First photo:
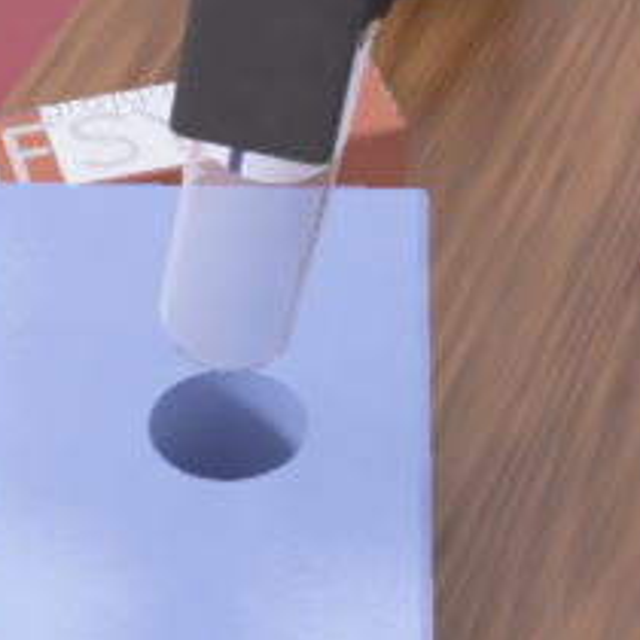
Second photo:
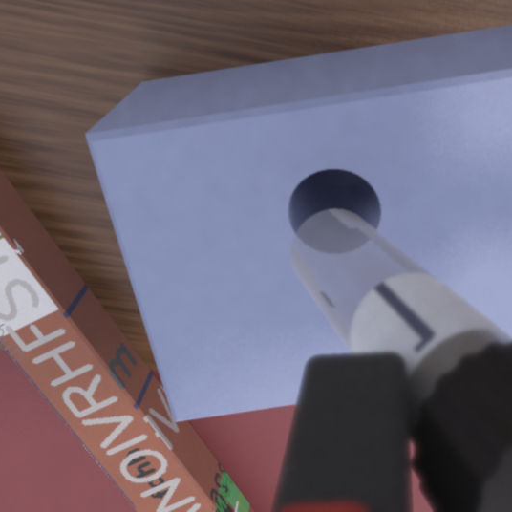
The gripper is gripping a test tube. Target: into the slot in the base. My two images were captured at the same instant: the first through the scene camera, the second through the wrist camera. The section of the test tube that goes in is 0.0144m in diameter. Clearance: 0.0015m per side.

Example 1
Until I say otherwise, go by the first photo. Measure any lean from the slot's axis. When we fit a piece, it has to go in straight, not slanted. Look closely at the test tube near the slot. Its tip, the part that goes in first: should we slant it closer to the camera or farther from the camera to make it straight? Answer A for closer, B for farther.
A
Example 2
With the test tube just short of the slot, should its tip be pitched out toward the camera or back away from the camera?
Out toward the camera
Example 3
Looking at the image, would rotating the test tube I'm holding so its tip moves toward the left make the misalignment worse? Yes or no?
Yes
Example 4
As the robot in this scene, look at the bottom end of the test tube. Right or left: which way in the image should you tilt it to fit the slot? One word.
right
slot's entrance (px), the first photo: [228, 424]
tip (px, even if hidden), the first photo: [227, 316]
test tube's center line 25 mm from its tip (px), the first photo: [255, 192]
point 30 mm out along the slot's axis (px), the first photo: [224, 210]
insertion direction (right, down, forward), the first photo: [-0.02, 0.79, 0.61]
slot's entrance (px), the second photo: [334, 212]
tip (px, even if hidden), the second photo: [331, 249]
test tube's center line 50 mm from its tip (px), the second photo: [442, 367]
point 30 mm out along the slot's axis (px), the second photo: [325, 292]
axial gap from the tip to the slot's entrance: 16 mm
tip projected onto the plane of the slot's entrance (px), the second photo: [336, 211]
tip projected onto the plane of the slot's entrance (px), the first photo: [229, 426]
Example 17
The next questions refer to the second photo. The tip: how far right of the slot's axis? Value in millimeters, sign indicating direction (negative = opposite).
0
